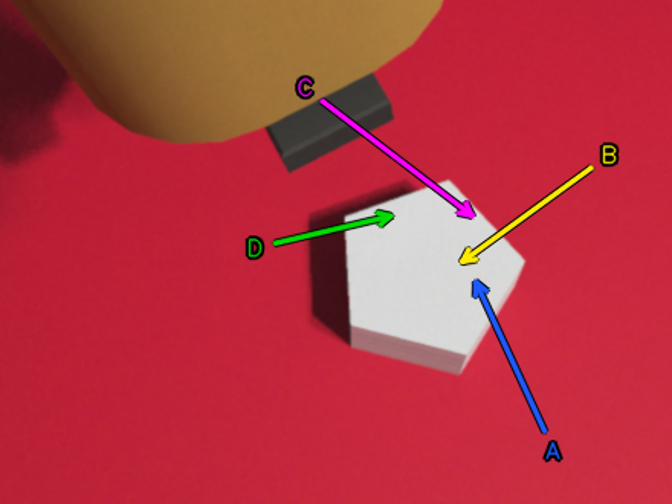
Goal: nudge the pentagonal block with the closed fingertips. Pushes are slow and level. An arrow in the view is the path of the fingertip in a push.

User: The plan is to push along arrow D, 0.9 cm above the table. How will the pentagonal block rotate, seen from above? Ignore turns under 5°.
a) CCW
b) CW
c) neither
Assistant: b
